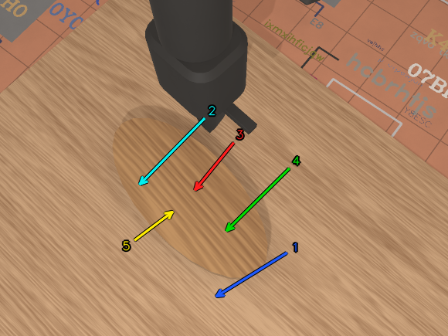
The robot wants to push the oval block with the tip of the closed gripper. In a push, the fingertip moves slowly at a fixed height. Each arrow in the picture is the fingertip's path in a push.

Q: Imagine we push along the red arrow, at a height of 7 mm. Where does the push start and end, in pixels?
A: From [233, 143] to [195, 189]

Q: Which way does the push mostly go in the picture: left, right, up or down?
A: down

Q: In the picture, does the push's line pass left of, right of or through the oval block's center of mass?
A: Through it

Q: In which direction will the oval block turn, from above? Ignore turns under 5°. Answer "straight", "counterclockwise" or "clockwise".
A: straight
